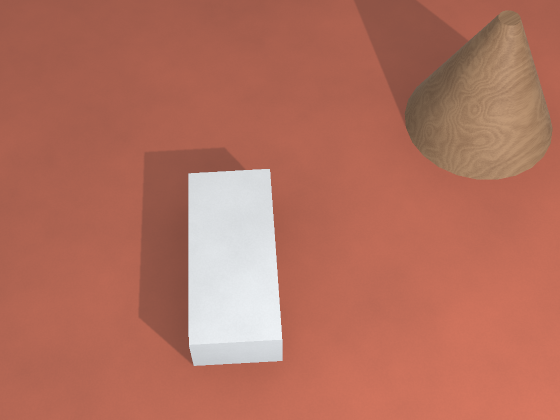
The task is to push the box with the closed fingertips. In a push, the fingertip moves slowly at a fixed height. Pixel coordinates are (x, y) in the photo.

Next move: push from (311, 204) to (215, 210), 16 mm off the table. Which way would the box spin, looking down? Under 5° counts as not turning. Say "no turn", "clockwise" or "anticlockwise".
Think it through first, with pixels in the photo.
In the photo, it goes mostly left.
The center of mass is at (233, 263).
The push's line passes above the center of mass.
Pushing left, above the center of mass, turns it counterclockwise.
Answer: anticlockwise
